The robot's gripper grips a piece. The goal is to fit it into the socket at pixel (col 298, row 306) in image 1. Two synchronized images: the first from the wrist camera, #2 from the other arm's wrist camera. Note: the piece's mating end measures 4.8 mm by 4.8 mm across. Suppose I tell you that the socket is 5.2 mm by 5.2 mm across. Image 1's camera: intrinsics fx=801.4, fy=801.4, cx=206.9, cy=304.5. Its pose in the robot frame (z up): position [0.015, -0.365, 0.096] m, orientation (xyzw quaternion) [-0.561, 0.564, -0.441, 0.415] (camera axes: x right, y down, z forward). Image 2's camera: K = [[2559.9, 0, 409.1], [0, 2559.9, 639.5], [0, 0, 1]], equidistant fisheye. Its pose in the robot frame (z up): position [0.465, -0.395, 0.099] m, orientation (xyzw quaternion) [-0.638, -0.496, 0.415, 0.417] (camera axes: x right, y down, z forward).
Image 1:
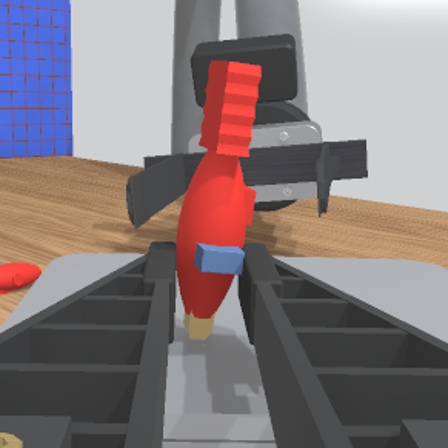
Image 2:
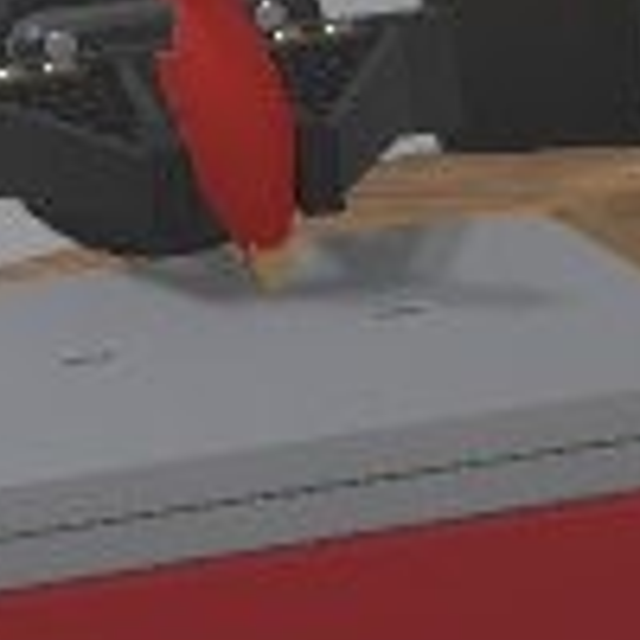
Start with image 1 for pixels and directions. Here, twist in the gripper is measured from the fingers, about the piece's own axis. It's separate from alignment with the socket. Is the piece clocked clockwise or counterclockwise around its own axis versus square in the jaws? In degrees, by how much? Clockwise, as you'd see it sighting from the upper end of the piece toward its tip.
Unclear from this view: probably between 8.0° clockwise and 22.0° counterclockwise. I'd look again from closer, or from another side.

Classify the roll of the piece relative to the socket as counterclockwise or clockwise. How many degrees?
Unclear from this view: probably between 4.0° clockwise and 26.0° counterclockwise. I'd look again from closer, or from another side.

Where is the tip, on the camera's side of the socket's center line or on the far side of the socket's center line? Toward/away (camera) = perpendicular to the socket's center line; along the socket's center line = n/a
Camera's side

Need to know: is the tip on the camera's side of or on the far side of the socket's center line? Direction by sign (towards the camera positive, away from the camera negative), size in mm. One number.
+27.7
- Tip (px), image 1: (196, 337)
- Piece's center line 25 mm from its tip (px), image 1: (213, 212)
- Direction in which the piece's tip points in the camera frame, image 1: [-0.14, 0.95, 0.27]
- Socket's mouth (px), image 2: (88, 357)
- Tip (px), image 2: (275, 286)
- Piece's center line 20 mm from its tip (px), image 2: (235, 124)
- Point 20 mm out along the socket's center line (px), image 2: (62, 177)
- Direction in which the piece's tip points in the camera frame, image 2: [0.23, 0.92, 0.31]
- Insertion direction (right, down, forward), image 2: [0.12, 0.94, 0.31]
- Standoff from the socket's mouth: 0.3 mm
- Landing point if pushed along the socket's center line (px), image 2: (276, 289)
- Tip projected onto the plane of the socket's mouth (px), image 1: (196, 339)
